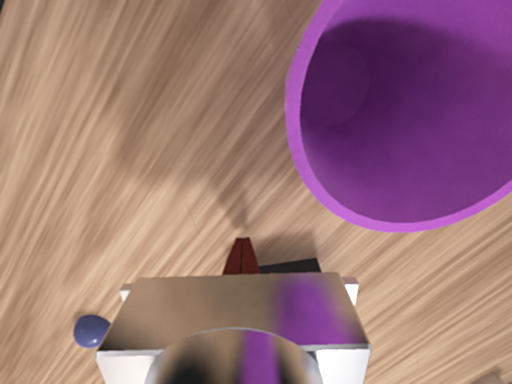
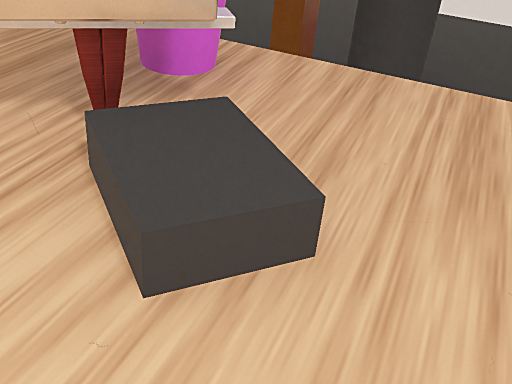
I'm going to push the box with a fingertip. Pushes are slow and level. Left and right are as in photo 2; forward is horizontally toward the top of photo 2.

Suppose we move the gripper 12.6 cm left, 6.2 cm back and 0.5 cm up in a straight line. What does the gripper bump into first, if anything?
Nothing
